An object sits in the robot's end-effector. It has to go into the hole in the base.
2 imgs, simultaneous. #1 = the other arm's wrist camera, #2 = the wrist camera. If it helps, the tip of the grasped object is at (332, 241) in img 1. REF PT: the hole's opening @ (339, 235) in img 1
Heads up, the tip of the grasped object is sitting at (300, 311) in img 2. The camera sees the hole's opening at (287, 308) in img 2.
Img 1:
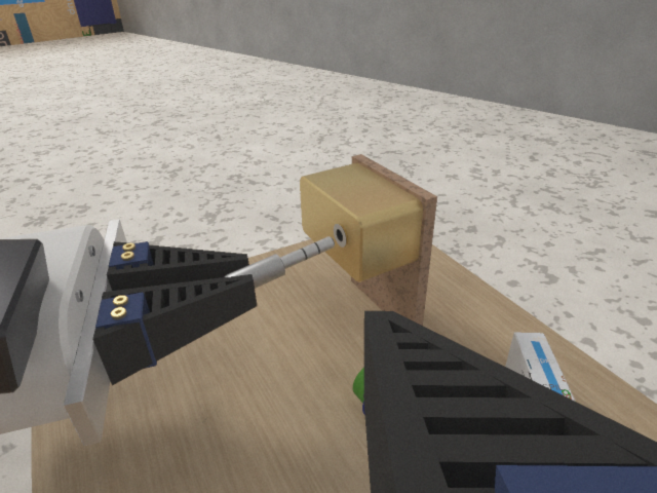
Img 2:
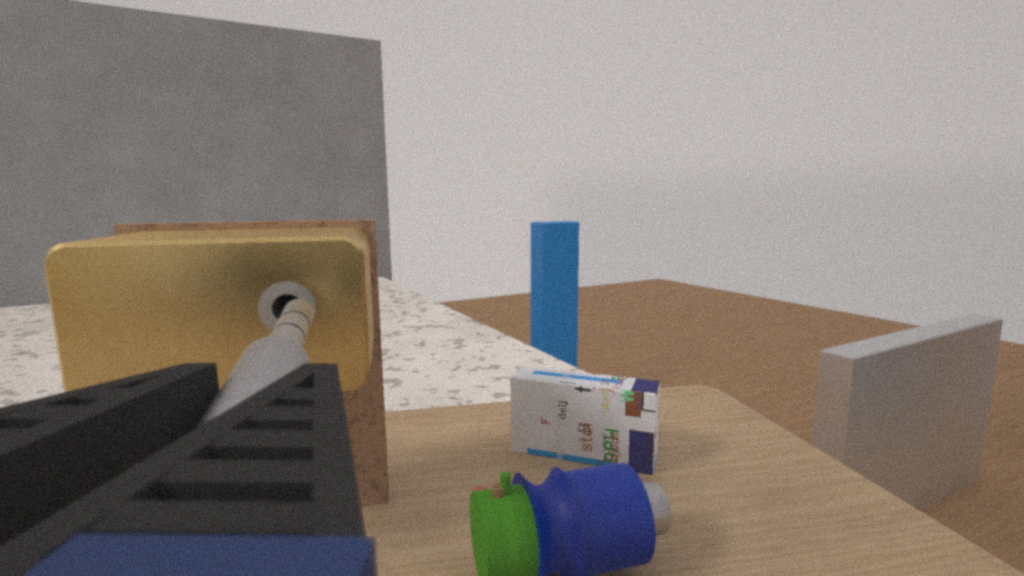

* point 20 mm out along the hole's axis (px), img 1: (305, 246)
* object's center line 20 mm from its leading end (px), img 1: (298, 256)
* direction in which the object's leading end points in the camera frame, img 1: [0.85, -0.38, 0.36]
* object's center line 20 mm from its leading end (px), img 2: (285, 344)
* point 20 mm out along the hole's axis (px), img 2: (269, 328)
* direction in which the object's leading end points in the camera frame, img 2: [-0.23, -0.28, 0.93]
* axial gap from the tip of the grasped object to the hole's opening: 6.7 mm
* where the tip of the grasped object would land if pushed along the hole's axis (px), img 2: (304, 305)
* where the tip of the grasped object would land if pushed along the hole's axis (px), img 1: (343, 237)
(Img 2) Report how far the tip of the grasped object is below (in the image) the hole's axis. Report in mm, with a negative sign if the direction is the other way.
-0.5
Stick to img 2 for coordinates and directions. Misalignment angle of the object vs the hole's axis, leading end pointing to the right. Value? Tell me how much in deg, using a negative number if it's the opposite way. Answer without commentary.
-0.1
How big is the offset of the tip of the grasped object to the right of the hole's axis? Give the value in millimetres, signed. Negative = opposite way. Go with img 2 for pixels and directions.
3.8
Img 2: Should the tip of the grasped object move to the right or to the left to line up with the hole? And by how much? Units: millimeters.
left, 3.8 mm
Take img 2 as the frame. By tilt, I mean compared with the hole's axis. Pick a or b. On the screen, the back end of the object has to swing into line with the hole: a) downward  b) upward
b
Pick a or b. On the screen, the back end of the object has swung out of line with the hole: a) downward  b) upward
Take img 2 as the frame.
a
